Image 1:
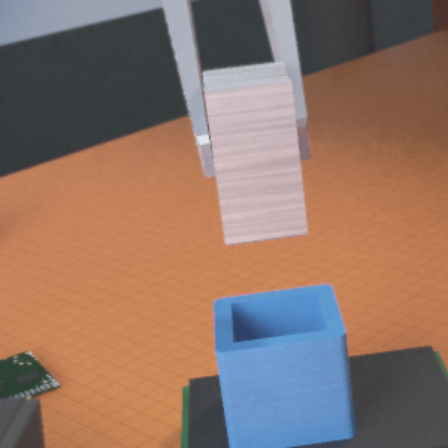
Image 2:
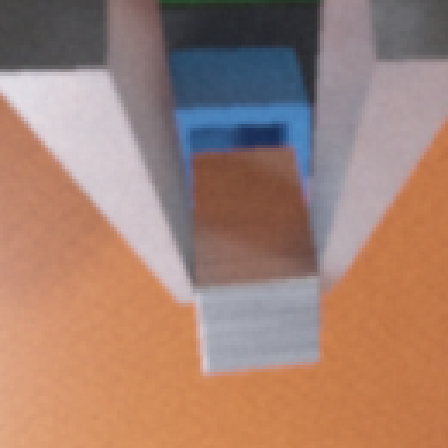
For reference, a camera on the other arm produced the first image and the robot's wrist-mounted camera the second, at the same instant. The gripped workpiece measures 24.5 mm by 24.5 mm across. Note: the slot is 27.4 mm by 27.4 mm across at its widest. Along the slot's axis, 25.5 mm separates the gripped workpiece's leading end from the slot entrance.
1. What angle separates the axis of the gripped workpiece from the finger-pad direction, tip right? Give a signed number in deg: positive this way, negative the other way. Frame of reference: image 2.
-3

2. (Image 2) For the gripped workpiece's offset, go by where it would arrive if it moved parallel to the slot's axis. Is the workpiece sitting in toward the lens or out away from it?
in
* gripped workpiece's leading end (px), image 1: (264, 226)
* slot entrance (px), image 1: (276, 316)
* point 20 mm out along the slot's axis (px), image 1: (269, 255)
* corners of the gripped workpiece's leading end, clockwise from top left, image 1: (224, 218), (297, 208), (305, 234), (227, 245)
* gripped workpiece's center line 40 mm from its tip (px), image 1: (248, 99)
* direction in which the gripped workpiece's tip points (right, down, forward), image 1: [0.10, 0.93, 0.35]
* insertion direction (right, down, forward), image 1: [0.10, 0.94, 0.34]
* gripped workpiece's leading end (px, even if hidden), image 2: (244, 189)
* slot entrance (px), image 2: (240, 167)
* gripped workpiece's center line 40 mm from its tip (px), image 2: (258, 304)
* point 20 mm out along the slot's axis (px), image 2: (245, 210)
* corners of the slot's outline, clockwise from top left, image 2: (187, 127), (290, 122), (289, 203), (193, 210)
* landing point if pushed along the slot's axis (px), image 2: (238, 134)
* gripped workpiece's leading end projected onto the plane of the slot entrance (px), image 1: (273, 302)

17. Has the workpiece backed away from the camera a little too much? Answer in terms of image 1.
Yes
